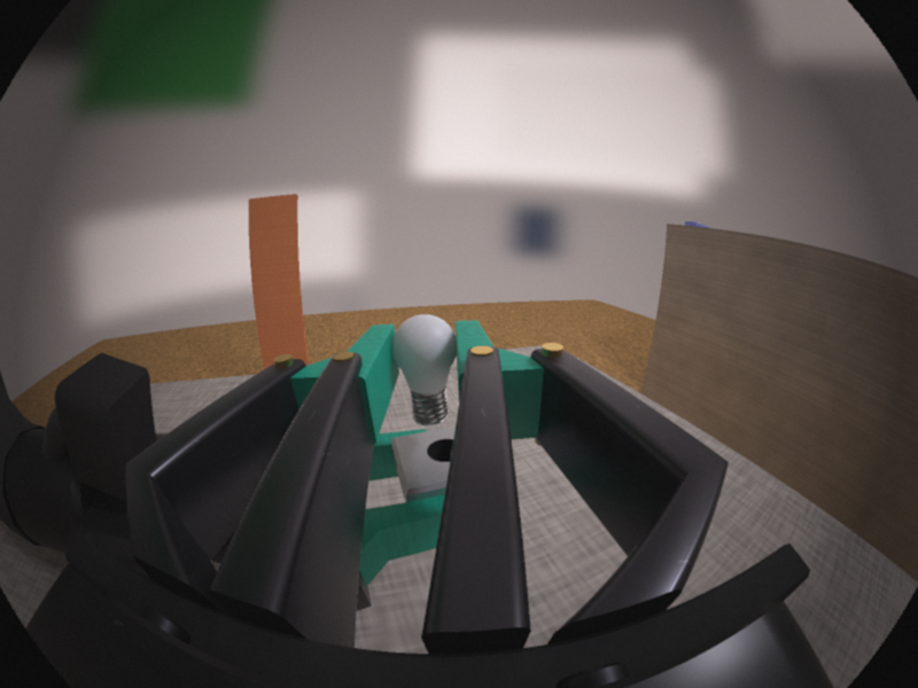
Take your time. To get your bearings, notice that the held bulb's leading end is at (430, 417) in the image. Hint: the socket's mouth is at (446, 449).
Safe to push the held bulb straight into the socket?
Not yet. Move the held bulb 4 mm right and 4 mm toward the camera. Then guide it straight in.
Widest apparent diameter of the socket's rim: 38 px
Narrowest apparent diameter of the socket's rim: 23 px
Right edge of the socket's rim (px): (465, 448)
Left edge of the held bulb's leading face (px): (413, 418)
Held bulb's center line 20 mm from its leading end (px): (425, 361)
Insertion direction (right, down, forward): [0.04, 0.94, 0.34]
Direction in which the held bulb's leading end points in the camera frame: [0.04, 0.95, 0.32]
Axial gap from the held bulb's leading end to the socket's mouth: 11 mm
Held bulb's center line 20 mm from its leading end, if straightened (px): (425, 362)
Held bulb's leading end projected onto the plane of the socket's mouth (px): (433, 444)
